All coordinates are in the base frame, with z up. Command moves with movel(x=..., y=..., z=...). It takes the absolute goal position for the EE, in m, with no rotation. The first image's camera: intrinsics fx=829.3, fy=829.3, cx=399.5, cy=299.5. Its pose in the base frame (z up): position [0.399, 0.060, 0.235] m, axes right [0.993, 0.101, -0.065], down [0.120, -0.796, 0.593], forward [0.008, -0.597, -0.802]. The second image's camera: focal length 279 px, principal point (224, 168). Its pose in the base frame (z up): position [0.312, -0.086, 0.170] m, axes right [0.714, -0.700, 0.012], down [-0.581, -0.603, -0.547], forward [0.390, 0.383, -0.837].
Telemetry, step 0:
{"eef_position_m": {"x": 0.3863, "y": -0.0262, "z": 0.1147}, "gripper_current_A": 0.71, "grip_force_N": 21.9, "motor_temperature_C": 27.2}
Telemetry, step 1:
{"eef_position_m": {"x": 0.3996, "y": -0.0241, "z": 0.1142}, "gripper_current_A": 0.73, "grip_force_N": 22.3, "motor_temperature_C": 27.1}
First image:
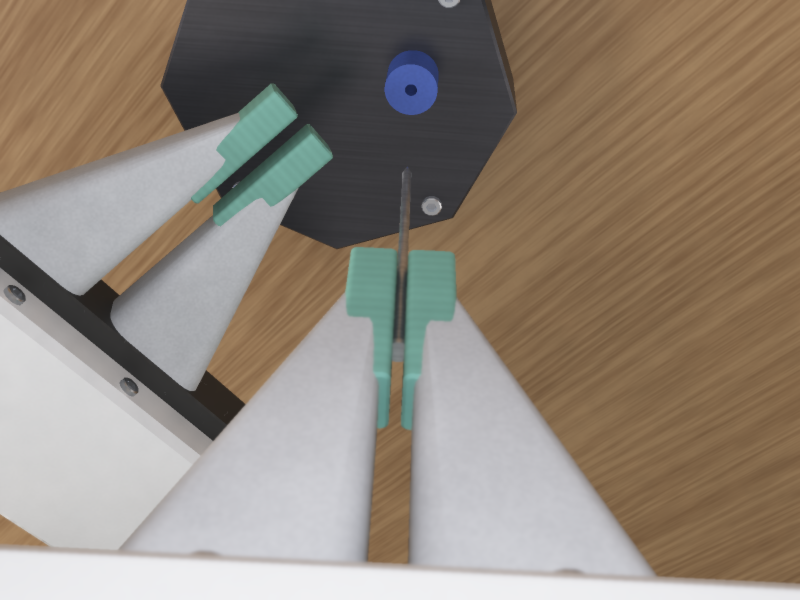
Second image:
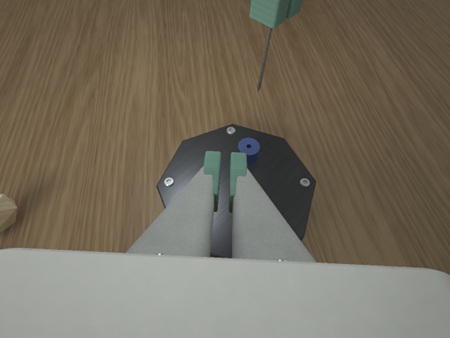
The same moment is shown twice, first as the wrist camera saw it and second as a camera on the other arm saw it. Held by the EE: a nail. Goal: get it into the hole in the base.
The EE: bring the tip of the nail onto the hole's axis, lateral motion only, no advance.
movel(x=0.3981, y=-0.0242, z=0.1142)
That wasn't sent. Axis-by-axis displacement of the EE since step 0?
{"x": 0.0133, "y": 0.0021, "z": -0.0005}
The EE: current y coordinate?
-0.0241 m
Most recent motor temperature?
27.1 C
